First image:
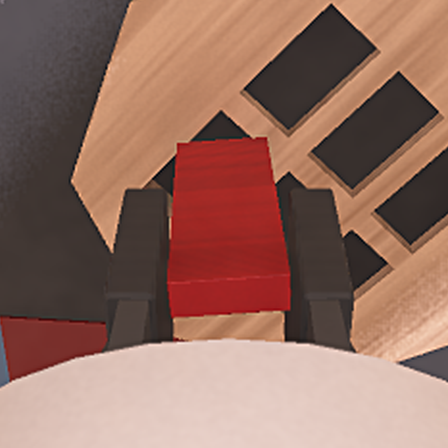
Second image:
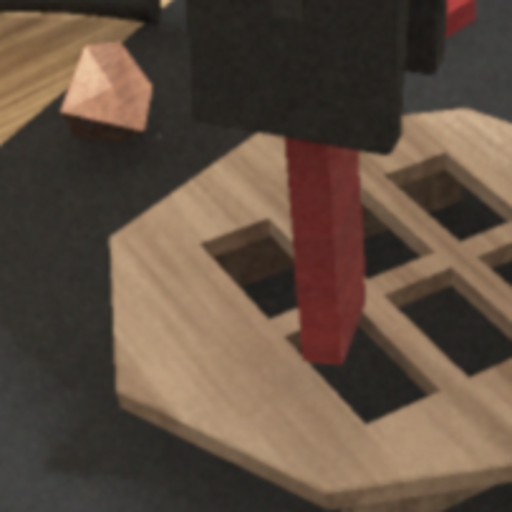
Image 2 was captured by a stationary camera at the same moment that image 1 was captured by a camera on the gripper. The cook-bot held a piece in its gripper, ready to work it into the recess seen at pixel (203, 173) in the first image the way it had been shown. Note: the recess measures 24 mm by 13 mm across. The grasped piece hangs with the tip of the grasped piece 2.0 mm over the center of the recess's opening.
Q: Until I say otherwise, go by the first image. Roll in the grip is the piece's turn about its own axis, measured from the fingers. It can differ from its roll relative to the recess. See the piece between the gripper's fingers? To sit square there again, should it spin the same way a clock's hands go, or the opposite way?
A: It should spin the same way as a clock's hands, by 3.8°.
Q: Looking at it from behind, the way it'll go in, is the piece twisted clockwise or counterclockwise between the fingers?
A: counterclockwise
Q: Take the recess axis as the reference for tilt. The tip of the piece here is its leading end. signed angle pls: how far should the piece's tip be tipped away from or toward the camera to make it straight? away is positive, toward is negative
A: -1.5°
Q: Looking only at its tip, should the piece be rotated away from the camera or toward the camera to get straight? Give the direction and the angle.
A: Toward the camera, 1.5°
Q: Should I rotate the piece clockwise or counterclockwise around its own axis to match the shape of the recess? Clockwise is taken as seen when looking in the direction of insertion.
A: Counterclockwise
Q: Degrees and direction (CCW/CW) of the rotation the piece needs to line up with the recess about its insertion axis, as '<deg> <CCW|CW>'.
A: 43.1 CCW
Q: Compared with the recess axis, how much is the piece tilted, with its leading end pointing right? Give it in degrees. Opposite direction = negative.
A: -5.3
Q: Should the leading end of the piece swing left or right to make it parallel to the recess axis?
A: Right
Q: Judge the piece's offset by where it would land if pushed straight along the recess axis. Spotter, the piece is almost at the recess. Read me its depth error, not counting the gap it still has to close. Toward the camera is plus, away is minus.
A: +5.8 mm
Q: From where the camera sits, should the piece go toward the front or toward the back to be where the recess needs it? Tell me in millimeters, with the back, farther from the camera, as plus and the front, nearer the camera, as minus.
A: +5.8 mm
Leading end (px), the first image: (223, 154)
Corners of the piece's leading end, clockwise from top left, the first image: (177, 143), (266, 136), (268, 165), (179, 171)
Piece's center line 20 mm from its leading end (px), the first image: (225, 201)
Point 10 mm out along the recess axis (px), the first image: (198, 196)
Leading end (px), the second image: (335, 331)
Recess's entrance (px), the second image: (361, 363)
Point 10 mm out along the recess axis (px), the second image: (356, 311)
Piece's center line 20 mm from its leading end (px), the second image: (327, 216)
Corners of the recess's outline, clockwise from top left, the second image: (283, 336), (357, 306), (441, 390), (365, 425)
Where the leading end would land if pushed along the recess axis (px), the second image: (336, 341)
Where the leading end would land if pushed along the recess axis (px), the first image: (223, 149)
